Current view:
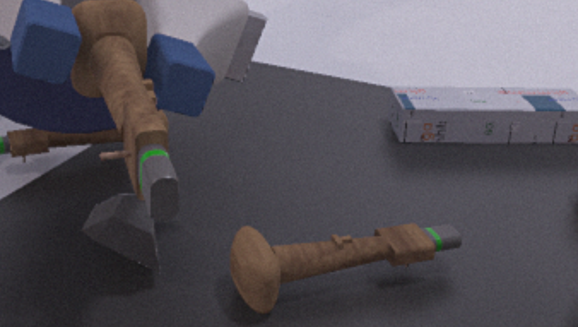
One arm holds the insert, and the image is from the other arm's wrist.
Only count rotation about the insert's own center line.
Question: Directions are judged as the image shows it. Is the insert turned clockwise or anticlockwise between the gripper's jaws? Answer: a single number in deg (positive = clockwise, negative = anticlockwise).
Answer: -20

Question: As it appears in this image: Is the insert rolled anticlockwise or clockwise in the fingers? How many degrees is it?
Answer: anticlockwise, 20°

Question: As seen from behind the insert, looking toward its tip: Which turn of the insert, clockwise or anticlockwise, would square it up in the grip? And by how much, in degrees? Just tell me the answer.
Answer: anticlockwise, 20°
